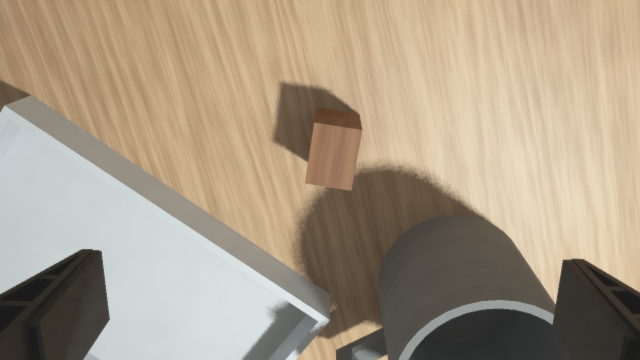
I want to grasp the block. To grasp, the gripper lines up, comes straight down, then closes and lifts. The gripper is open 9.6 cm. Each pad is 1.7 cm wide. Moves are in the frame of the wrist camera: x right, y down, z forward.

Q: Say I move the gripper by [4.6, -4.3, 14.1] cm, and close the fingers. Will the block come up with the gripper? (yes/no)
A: no

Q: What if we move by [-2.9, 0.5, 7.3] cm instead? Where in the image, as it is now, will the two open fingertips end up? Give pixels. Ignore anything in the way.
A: [99, 261] and [383, 267]

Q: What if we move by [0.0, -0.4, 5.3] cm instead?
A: [169, 239] and [486, 245]

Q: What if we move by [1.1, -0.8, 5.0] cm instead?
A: [204, 227] and [526, 233]

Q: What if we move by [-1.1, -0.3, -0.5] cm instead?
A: [41, 273] and [510, 283]

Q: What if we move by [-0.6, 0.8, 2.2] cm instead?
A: [114, 301] and [496, 309]

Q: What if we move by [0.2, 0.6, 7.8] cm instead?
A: [195, 262] and [472, 267]

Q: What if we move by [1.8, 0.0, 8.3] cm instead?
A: [241, 243] and [513, 248]
